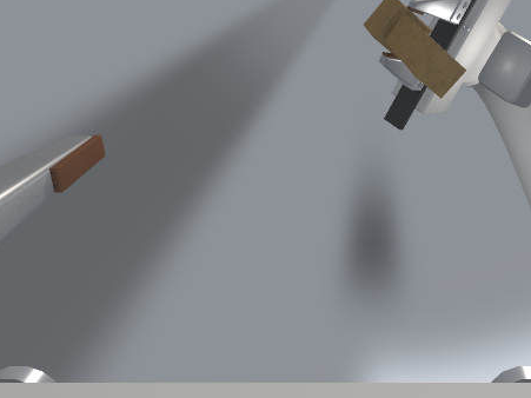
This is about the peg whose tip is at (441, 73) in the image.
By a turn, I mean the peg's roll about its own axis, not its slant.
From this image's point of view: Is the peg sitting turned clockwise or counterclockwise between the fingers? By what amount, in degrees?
clockwise, 13.3°
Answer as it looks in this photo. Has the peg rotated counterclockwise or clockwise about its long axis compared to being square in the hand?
clockwise
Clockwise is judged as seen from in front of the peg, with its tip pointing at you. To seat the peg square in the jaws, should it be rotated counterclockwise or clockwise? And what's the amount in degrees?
counterclockwise, 13.3°
